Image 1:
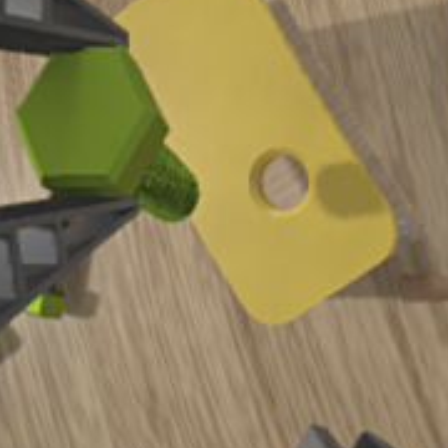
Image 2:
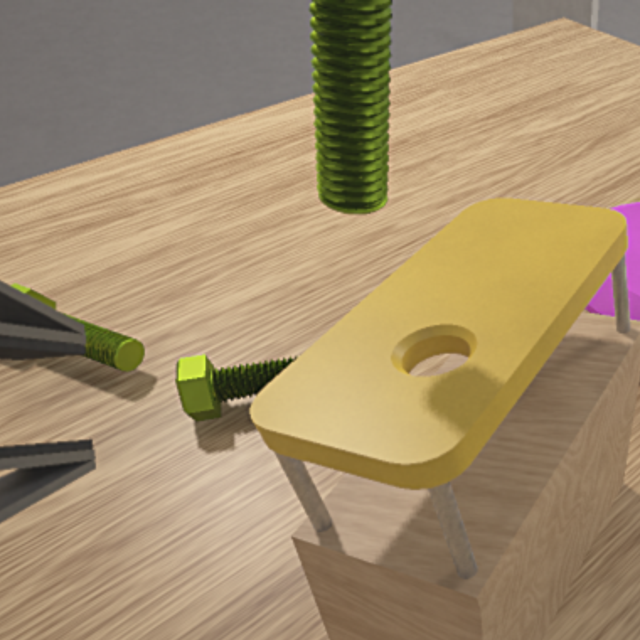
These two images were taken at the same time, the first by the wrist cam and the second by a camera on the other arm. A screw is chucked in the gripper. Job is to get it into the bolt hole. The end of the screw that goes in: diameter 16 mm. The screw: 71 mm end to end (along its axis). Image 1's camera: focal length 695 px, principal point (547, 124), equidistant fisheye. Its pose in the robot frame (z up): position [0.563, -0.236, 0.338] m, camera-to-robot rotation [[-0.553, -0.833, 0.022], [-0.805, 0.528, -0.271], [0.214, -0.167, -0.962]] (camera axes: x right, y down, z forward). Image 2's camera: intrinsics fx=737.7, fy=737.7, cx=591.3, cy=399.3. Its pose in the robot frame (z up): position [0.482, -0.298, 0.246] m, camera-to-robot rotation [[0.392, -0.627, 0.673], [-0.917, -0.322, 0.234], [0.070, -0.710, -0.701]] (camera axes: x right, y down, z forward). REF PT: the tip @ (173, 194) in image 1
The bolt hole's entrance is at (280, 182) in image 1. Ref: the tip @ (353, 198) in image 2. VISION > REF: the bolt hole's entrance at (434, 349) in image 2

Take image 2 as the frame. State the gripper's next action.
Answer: Tilt the screw's tail end 15° to the left and 9° away from the viewer, pivoting on its tip. Shift the screw 7.7 mm to the right and 18.7 mm toward the viewer. Then push it straight in.
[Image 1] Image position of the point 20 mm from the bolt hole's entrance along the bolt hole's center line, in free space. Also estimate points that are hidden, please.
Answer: (258, 183)
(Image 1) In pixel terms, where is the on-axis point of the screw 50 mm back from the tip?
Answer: (115, 145)
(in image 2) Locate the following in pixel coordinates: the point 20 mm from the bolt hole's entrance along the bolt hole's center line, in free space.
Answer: (413, 279)
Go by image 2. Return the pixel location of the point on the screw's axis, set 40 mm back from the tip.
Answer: (351, 17)
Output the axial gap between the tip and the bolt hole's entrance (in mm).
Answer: 34.3 mm
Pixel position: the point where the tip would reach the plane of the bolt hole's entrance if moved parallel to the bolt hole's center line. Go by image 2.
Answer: (392, 319)
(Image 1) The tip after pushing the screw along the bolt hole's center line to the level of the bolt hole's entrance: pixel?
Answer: (221, 191)
